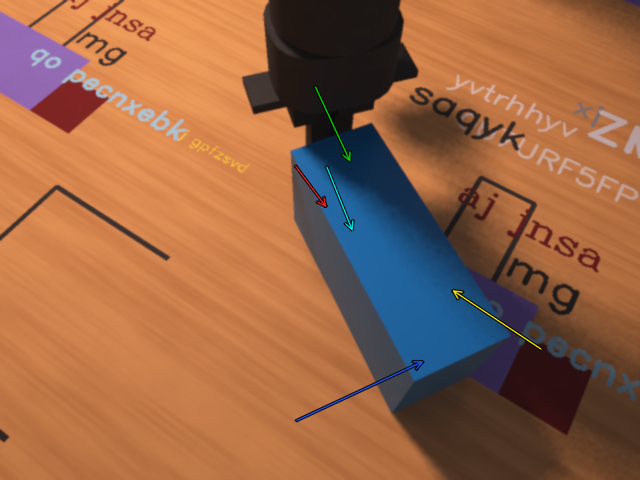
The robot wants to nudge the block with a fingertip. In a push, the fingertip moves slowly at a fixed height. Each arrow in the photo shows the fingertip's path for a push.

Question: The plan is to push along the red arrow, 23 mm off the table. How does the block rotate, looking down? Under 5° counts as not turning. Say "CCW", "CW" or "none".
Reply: none
